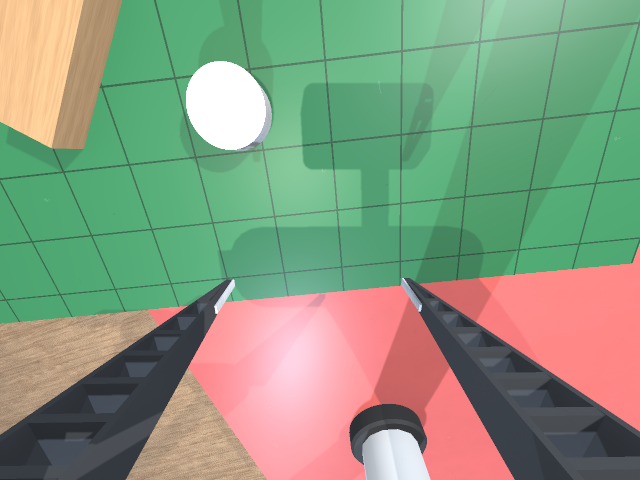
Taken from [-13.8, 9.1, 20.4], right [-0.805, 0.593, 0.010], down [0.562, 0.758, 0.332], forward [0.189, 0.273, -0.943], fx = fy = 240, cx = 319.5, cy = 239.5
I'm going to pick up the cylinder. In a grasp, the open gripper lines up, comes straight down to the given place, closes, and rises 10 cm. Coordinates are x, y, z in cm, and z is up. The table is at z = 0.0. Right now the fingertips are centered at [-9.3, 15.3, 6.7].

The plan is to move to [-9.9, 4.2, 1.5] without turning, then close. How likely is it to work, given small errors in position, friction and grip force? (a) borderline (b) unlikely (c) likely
a
